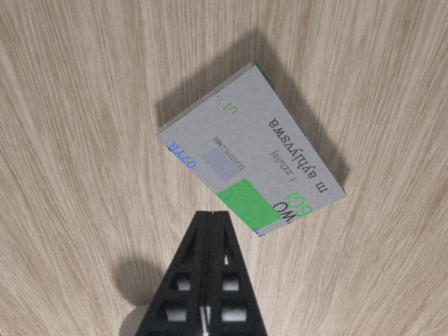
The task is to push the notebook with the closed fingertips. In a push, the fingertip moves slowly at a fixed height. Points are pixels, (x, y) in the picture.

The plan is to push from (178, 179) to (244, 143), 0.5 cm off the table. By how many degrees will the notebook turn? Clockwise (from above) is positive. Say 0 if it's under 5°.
30
